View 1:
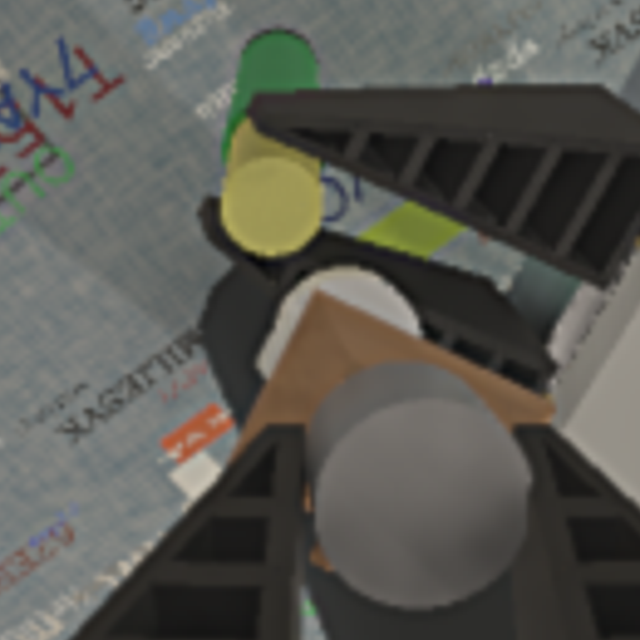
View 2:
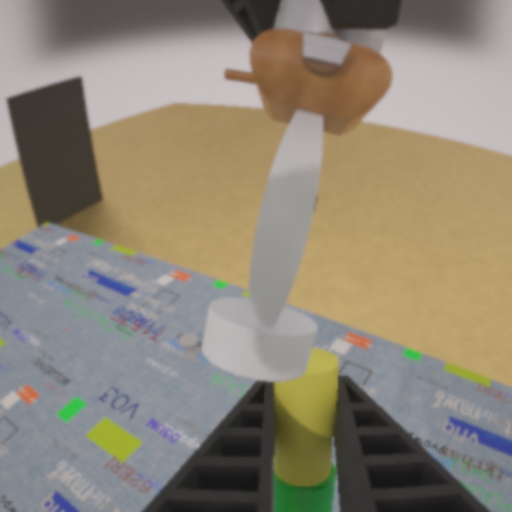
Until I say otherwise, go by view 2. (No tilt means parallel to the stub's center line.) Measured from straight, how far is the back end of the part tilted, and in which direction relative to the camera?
3°, away from the camera

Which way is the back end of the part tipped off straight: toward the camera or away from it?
The back end is tipped away from the camera.

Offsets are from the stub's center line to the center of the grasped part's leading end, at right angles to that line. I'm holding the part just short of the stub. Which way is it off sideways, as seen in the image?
Left.

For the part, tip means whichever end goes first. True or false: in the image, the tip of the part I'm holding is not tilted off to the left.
False

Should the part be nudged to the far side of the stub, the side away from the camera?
Yes

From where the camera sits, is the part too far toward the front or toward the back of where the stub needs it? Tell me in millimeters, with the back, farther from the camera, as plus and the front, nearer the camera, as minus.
-16.1 mm

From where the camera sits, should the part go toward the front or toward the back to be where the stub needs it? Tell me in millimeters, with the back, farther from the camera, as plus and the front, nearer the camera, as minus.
+16.1 mm
